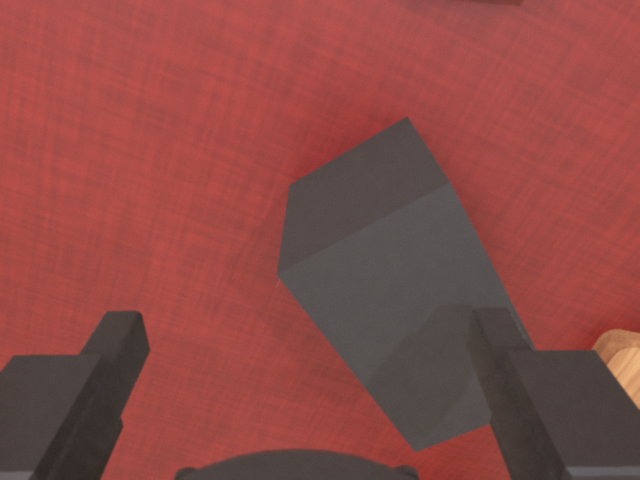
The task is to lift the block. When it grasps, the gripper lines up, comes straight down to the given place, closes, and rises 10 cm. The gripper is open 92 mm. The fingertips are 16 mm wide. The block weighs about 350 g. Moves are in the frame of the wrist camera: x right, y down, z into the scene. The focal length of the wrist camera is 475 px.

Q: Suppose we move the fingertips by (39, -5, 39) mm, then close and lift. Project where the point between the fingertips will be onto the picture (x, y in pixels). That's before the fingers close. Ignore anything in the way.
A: (415, 296)

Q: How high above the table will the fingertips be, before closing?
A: 49 mm

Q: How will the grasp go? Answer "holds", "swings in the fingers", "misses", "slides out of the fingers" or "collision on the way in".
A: holds

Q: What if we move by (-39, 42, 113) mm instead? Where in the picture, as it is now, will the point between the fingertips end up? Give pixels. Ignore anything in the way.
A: (239, 367)
